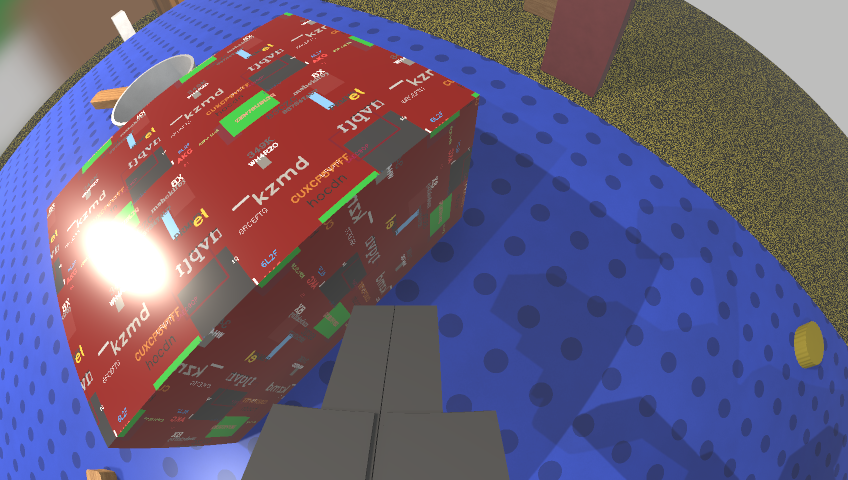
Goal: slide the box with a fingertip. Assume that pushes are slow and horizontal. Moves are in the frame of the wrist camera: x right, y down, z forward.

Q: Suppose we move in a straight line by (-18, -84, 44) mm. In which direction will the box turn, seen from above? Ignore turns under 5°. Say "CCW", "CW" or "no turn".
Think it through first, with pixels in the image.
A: The push goes from (396, 330) to (365, 121).
In the image, it goes mostly up.
The center of mass is at (240, 209). Projected to the push's height, it's at (213, 175).
The push's line passes right of the center of mass.
Pushing up, right of the center of mass, turns it counterclockwise.
Answer: CCW

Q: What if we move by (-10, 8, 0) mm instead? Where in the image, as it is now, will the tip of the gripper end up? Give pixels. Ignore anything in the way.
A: (366, 351)

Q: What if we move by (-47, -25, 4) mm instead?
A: (266, 253)

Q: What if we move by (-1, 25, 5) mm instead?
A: (395, 394)
